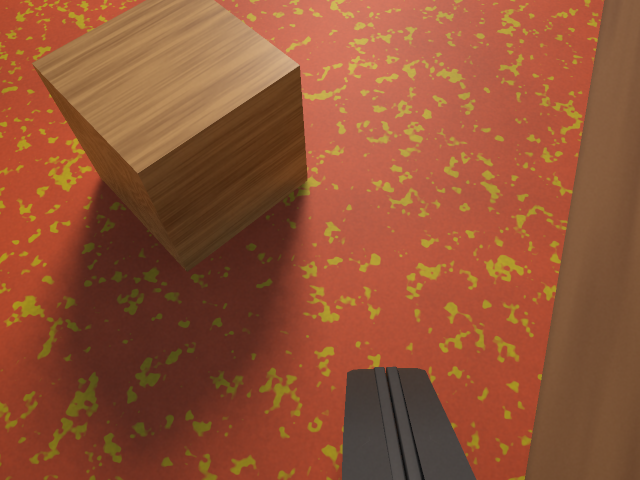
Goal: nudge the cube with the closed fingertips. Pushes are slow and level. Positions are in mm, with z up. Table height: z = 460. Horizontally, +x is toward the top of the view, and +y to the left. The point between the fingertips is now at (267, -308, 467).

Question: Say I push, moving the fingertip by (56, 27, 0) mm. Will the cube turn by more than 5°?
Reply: Yes
